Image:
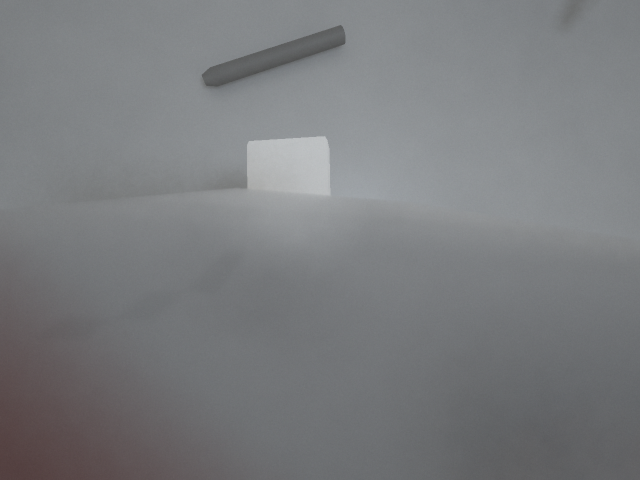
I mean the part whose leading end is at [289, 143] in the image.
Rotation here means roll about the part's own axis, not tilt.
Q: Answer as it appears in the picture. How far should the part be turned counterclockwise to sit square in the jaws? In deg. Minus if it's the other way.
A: -11

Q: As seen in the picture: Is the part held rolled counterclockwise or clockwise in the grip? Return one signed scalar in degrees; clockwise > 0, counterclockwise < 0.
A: -11
